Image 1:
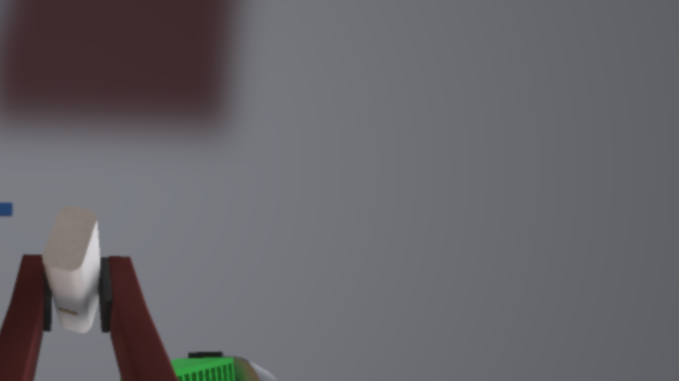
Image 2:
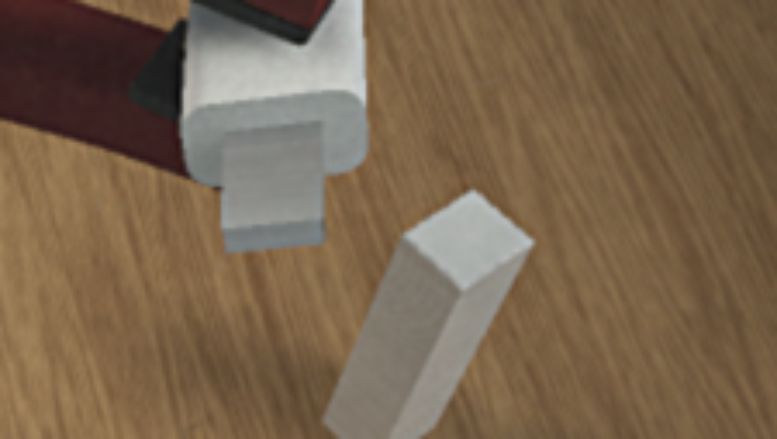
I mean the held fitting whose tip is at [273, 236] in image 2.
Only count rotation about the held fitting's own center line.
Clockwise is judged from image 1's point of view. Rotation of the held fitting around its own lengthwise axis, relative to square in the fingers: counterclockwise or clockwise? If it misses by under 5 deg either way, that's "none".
clockwise
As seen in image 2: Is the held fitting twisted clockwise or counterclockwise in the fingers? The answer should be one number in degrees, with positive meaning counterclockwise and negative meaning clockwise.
17
